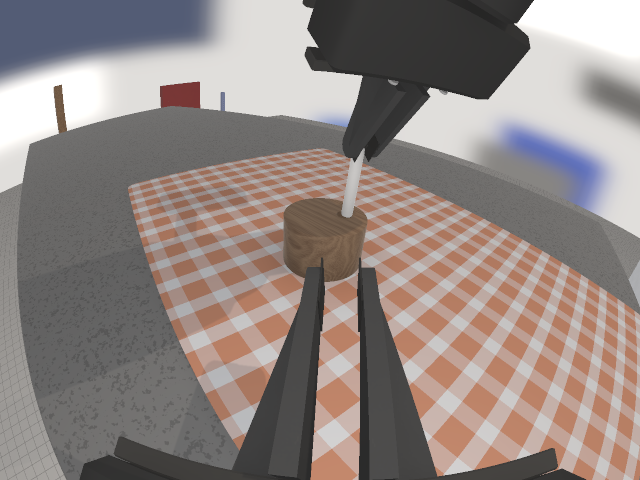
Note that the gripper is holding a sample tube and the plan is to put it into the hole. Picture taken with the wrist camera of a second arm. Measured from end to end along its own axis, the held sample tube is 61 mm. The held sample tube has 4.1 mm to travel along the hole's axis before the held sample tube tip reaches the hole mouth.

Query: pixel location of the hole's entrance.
(344, 214)

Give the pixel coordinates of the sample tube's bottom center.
(346, 214)

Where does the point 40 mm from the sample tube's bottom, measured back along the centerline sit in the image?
(355, 164)

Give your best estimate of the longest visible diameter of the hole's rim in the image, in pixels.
16 px

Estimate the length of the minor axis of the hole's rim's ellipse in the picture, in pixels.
7 px

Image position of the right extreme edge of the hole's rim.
(351, 215)

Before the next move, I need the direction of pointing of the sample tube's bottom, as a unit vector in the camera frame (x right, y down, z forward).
[-0.12, 0.82, 0.56]

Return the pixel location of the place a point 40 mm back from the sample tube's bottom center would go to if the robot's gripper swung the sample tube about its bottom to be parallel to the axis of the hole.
(353, 163)

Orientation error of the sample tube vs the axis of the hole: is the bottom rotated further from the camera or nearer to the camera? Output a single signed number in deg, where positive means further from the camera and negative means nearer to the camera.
2

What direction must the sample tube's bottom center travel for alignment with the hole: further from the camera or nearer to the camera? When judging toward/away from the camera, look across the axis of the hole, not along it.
Further
